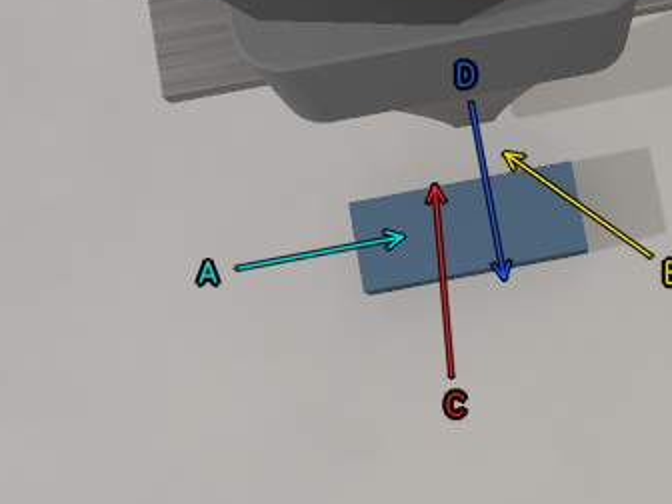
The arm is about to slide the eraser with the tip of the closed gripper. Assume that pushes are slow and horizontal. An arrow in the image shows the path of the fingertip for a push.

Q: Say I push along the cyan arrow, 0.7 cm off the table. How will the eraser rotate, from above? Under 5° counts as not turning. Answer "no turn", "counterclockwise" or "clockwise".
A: no turn

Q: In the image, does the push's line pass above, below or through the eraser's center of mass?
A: Through it

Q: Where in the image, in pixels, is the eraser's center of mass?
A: (469, 228)

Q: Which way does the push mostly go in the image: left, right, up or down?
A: right
